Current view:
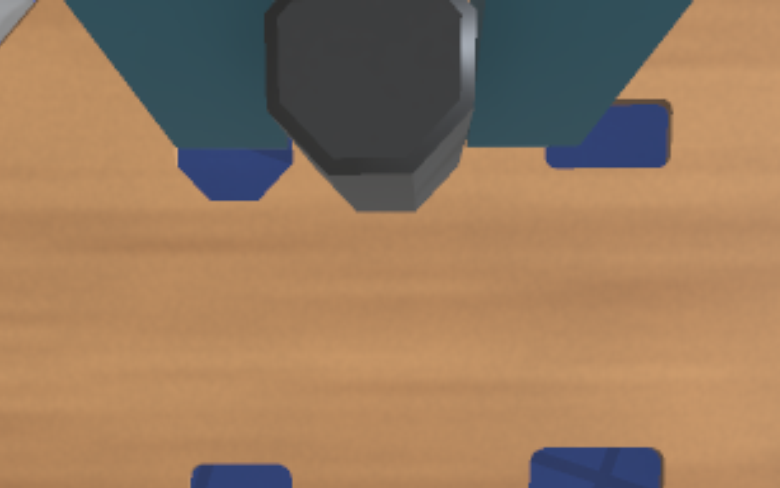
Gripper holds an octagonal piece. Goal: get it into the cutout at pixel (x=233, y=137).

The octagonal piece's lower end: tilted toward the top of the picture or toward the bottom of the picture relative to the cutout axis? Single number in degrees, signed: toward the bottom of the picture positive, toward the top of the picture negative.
-6

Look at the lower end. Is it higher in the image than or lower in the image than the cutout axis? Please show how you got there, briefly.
Lower end at (386, 135), cutout at (233, 137)
Gap along the axis ≈ 39.2 mm
Pushed straight in, it lands at (384, 229)
Its miss has a component of 92.7 px toward the bottom of the picture
Scale that way ≈ 11.17 px/mm
Offset = 92.7 / 11.17 = 8.3 mm
So: Lower

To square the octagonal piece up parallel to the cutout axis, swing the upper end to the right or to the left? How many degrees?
2° right

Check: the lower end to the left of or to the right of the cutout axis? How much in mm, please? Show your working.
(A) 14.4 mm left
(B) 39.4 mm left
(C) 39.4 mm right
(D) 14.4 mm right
Lower end at (386, 135), cutout at (233, 137)
Gap along the axis ≈ 39.2 mm
Pushed straight in, it lands at (384, 229)
Its miss has a component of 150.9 px to the right
Scale that way ≈ 10.45 px/mm
Offset = 150.9 / 10.45 = 14.4 mm
So: D

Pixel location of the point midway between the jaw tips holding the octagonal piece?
(376, 106)

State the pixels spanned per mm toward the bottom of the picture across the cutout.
11.3
